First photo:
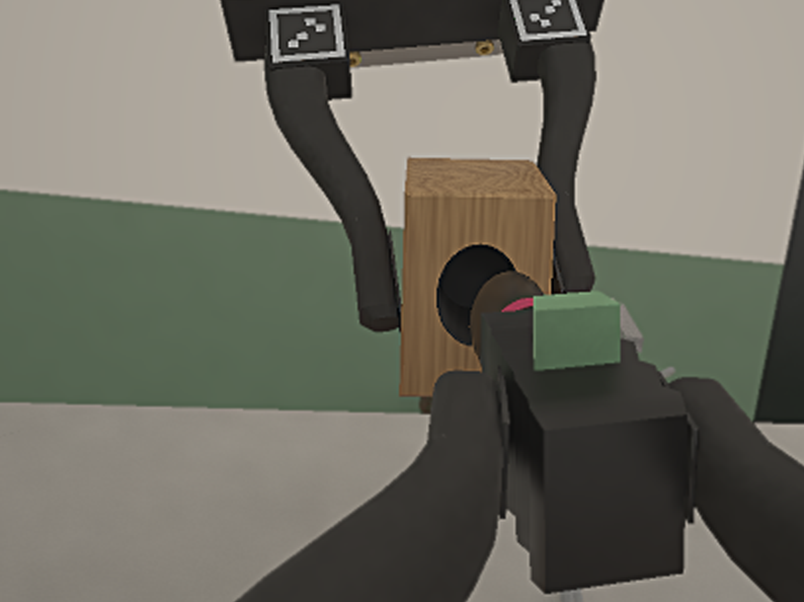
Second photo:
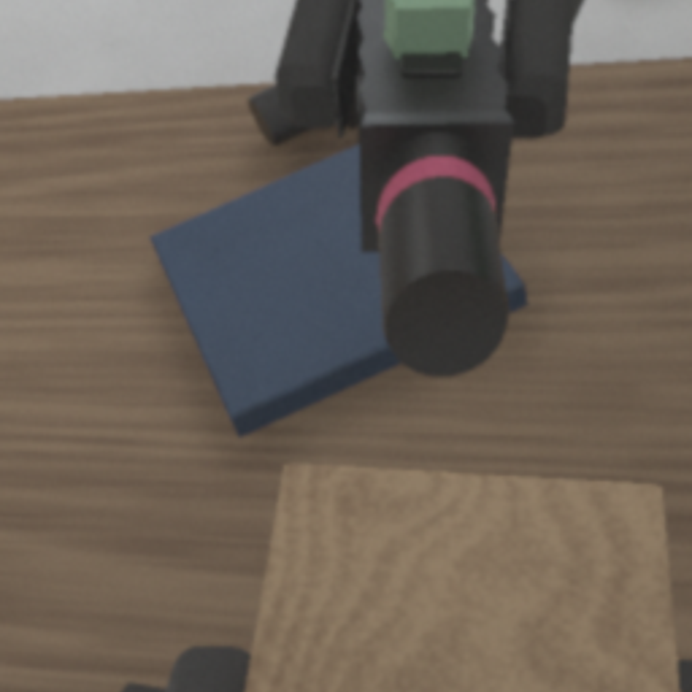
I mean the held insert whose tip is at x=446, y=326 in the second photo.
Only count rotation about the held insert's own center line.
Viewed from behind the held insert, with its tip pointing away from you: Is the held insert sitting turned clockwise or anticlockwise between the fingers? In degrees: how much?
anticlockwise, 3°
